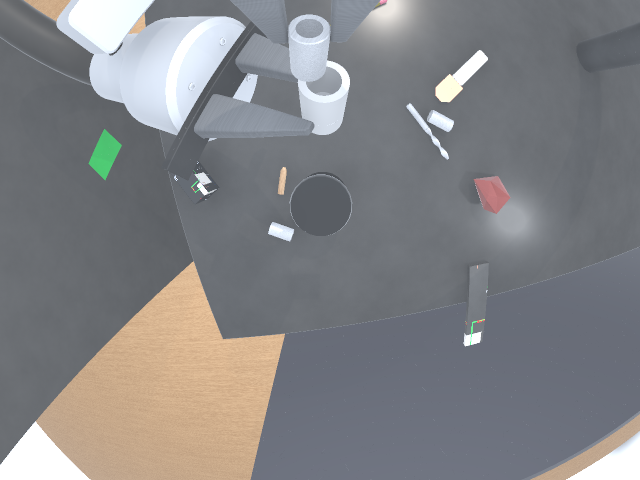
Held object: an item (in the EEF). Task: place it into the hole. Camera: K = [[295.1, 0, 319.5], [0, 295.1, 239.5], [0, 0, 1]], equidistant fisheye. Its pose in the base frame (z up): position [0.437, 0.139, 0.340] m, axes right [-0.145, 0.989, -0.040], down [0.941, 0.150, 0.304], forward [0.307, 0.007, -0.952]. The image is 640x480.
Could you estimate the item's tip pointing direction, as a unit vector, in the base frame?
[0.30, -0.04, -0.95]
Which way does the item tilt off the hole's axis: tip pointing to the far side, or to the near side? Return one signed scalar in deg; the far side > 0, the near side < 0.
1
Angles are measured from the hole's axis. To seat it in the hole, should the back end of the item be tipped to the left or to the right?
left
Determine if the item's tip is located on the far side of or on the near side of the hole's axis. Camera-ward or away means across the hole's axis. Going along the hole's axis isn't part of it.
far side
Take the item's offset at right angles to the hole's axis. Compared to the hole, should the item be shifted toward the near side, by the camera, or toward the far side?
Toward the near side, 7.0 mm.
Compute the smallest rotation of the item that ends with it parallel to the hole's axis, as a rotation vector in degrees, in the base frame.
[2, -1, 1]
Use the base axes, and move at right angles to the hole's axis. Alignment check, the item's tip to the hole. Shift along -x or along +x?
+x
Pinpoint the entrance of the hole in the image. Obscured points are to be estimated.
x=323, y=80
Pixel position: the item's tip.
x=308, y=67
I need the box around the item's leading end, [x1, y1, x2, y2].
[290, 53, 325, 81]
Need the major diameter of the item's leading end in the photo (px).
35
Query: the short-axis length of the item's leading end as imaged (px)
28
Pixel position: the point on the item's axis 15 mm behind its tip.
x=308, y=48
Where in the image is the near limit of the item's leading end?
x=308, y=81
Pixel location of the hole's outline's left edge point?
x=305, y=80
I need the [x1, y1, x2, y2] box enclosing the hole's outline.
[305, 66, 342, 95]
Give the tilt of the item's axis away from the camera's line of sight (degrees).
33
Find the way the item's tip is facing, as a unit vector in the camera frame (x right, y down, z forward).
[-0.05, -0.01, 1.00]
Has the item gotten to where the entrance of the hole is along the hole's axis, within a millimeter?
yes
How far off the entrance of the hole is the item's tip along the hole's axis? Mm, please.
0.8 mm
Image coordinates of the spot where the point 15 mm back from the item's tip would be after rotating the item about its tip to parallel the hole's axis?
x=307, y=48
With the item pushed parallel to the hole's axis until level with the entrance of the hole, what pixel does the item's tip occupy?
x=308, y=68
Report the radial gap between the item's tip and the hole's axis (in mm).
9.9
